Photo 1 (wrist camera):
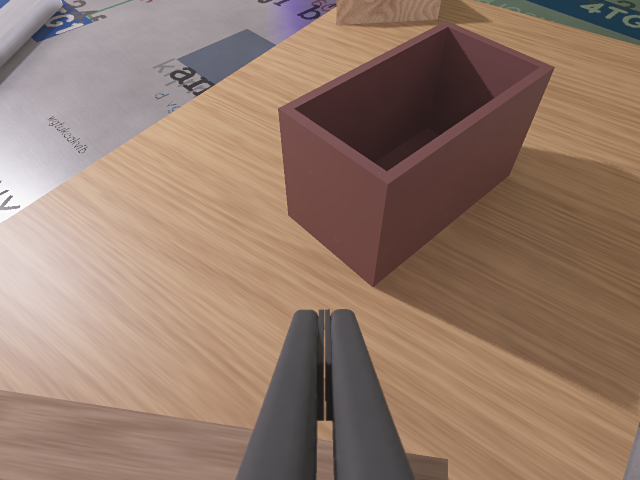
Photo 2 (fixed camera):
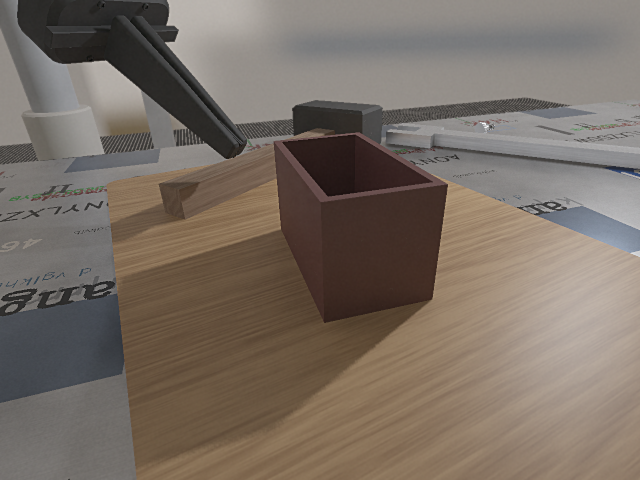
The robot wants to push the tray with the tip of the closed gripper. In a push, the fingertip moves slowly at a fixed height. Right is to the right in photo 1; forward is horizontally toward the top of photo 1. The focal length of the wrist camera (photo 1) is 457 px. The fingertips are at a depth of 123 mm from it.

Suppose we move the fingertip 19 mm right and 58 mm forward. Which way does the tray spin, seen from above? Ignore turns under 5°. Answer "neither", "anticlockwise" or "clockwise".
neither
